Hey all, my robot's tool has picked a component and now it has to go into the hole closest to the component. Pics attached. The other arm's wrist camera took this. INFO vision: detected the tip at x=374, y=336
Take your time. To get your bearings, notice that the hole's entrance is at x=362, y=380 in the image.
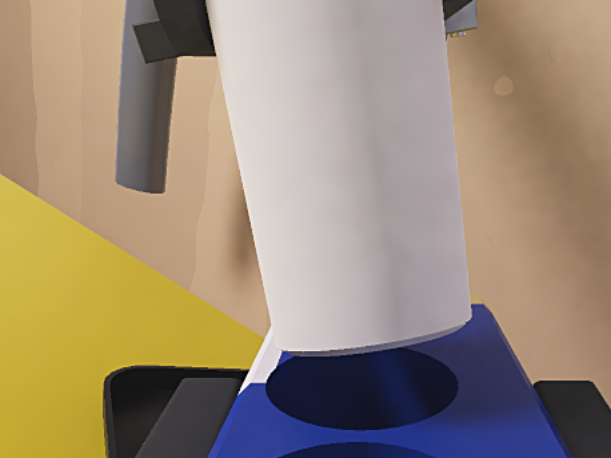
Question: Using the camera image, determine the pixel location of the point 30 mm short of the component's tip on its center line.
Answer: x=339, y=101
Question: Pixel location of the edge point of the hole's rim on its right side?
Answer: x=457, y=380
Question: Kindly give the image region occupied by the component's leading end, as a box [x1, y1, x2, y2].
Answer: [287, 319, 462, 356]
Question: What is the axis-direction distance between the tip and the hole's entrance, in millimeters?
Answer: 7 mm
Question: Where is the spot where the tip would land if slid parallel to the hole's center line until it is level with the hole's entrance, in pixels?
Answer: x=374, y=379
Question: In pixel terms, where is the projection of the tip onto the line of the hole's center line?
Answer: x=362, y=336
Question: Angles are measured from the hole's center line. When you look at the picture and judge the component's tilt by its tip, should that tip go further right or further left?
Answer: The tip should go further left.
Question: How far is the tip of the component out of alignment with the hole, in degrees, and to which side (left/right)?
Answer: 9 degrees, right
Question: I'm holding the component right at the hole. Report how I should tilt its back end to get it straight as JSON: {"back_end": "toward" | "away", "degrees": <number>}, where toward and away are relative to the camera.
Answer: {"back_end": "toward", "degrees": 13}
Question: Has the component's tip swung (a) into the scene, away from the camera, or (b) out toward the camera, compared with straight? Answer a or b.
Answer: b
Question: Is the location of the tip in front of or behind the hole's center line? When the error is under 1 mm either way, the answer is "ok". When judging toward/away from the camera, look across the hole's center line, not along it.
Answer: ok
